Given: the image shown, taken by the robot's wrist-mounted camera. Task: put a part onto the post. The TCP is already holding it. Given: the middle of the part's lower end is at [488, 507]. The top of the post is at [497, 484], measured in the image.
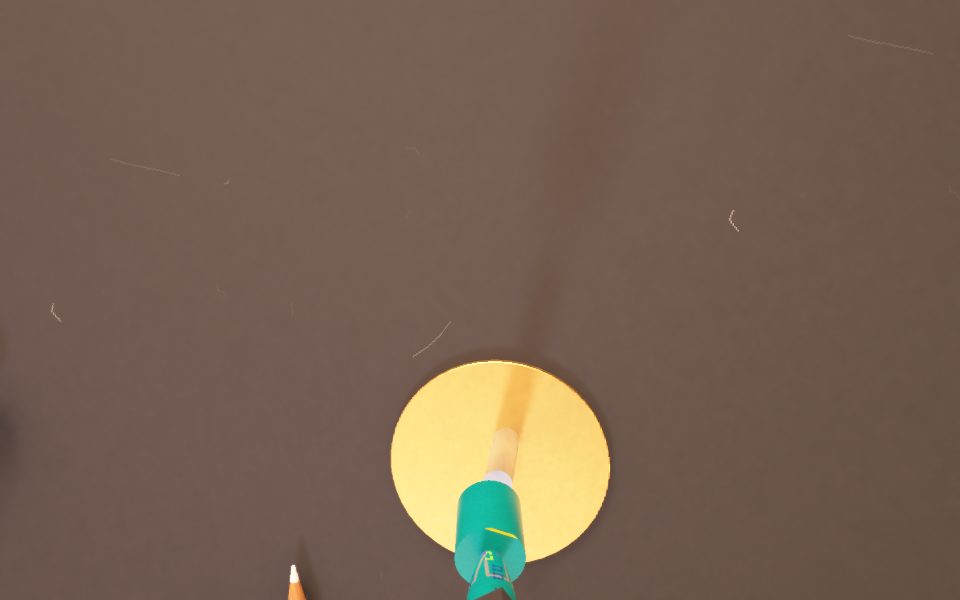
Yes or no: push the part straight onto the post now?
No. Swing the part's tail end 7 deg to the left and 3 deg toward the viewer, pivoting on its leading end. Shift the part 1.1 mm to the right and 1.0 mm toward the viewer. Then guide it straight on.
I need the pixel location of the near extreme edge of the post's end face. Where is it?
[500, 470]
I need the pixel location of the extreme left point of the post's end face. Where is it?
[483, 480]
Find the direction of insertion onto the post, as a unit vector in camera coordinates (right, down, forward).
[0.11, -0.23, 0.97]
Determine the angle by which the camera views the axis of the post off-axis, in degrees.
28
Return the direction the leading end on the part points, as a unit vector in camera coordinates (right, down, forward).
[-0.01, -0.30, 0.95]
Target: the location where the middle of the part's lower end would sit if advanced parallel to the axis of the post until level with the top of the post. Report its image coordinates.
[493, 486]
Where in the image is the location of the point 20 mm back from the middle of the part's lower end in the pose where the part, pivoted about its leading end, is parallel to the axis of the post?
[480, 550]
